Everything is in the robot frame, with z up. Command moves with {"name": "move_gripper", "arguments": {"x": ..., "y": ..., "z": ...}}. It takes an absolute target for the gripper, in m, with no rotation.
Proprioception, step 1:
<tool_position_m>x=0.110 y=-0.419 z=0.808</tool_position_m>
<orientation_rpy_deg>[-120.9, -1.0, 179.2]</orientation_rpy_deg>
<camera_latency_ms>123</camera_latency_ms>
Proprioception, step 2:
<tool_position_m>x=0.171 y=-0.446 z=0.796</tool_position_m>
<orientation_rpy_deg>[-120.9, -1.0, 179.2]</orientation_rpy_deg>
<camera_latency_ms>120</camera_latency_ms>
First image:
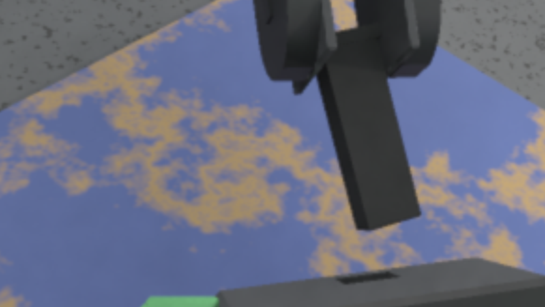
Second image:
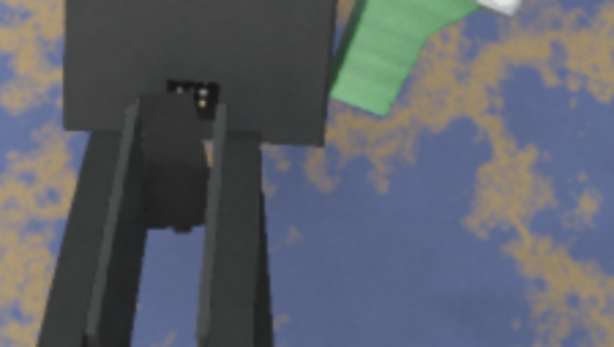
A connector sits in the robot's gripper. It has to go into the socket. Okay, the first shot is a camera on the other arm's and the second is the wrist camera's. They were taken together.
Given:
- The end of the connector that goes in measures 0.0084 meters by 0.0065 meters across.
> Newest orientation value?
[-120.9, -1.0, 179.2]

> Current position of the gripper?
x=0.171 y=-0.446 z=0.796

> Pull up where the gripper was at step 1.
x=0.110 y=-0.419 z=0.808
